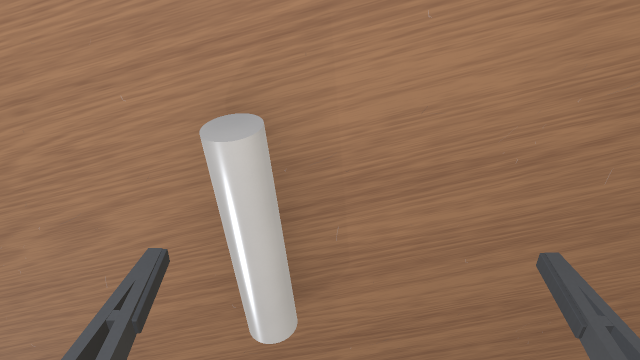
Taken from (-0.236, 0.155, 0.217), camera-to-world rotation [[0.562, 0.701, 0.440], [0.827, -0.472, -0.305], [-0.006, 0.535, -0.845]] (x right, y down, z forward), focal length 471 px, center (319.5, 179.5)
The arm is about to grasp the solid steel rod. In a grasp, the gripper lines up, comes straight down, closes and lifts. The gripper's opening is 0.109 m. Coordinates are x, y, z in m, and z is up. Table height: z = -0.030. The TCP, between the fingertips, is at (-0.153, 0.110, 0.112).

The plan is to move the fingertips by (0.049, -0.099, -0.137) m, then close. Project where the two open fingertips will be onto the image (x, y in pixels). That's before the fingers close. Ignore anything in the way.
(169, 226) and (336, 228)

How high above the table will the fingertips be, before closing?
0.005 m

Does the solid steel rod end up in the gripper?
Yes.
